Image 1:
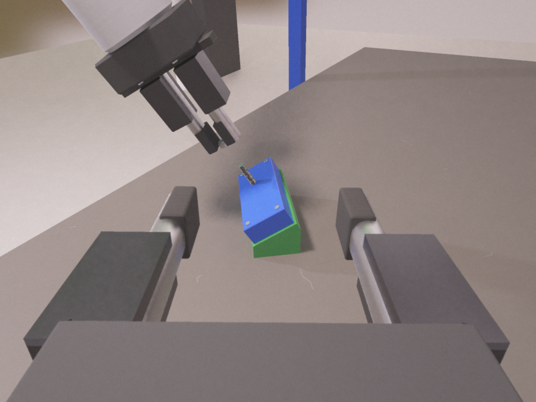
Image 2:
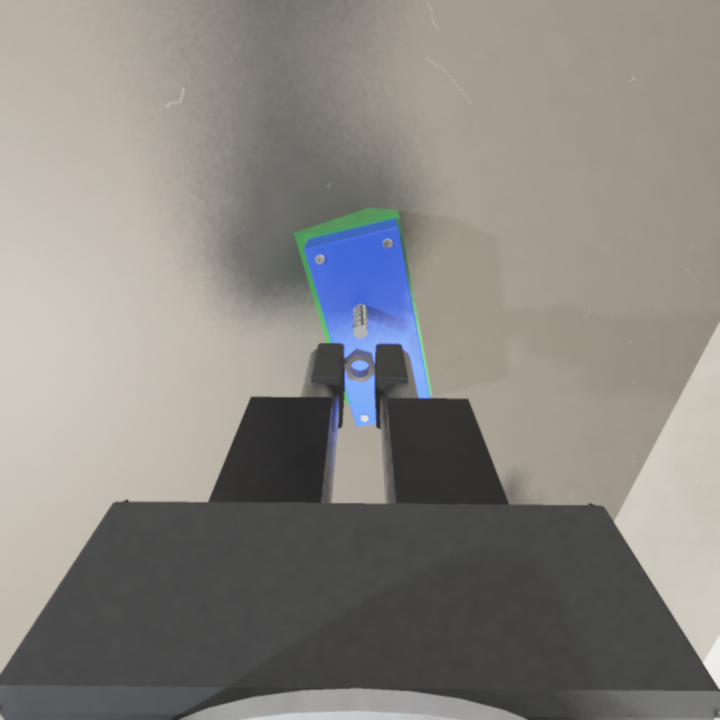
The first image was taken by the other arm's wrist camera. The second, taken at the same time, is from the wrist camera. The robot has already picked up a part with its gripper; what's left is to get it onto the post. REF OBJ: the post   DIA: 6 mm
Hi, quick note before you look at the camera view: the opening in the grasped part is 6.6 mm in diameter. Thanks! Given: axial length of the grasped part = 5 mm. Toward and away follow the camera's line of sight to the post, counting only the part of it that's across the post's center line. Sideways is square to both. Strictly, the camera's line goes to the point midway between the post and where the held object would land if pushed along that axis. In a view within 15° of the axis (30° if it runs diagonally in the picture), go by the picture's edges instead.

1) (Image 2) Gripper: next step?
It's lined up and straight, so slide it straight on.
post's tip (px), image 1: (240, 165)
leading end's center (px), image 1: (225, 144)
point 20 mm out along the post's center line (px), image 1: (228, 148)
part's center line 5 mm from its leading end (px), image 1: (222, 140)
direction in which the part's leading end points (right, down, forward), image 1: [0.50, 0.68, 0.53]
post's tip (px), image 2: (360, 332)
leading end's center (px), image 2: (360, 362)
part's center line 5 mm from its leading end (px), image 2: (359, 369)
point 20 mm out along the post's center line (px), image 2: (359, 356)
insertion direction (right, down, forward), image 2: [0.00, -0.48, 0.88]
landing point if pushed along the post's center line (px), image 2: (360, 332)
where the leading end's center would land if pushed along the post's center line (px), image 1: (240, 165)
